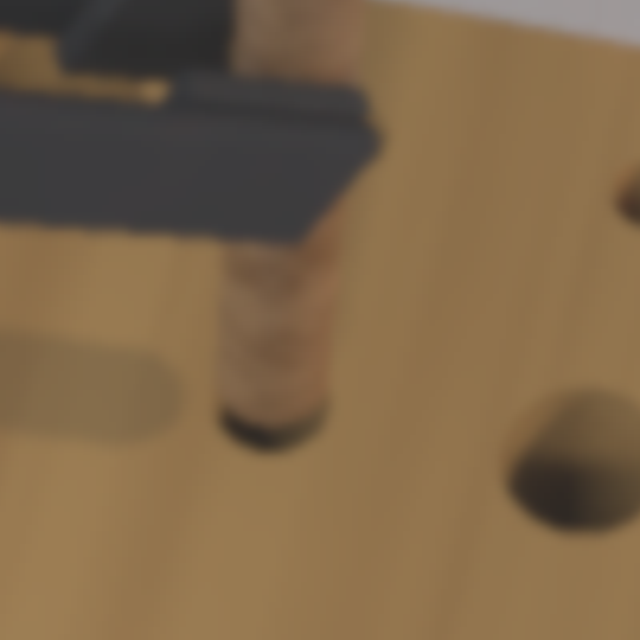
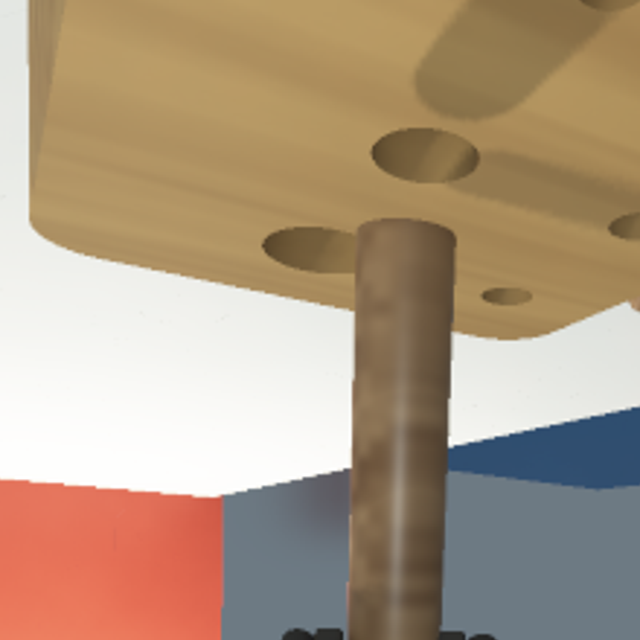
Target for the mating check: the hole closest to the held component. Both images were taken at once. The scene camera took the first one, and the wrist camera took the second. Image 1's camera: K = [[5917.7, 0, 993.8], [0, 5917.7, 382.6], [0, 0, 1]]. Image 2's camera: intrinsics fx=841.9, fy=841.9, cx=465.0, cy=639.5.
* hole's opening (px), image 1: (271, 401)
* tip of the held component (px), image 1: (272, 375)
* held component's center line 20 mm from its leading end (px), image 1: (282, 236)
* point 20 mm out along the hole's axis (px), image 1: (257, 268)
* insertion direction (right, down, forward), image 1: [-0.05, 0.49, 0.87]
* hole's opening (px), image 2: (425, 157)
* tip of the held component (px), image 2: (406, 235)
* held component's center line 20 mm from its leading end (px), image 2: (399, 472)
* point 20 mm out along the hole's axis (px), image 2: (420, 394)
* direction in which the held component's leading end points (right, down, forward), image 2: [0.04, -0.99, -0.15]
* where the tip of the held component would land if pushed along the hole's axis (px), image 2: (408, 156)
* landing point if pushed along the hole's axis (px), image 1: (276, 417)

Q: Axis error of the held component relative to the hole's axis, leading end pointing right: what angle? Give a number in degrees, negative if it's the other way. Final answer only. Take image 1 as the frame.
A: -5

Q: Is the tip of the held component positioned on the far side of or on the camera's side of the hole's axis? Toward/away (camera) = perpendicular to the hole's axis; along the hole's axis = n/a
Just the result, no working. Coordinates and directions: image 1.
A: camera's side

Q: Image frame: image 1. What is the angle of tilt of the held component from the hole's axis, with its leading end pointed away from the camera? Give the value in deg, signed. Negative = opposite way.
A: 0
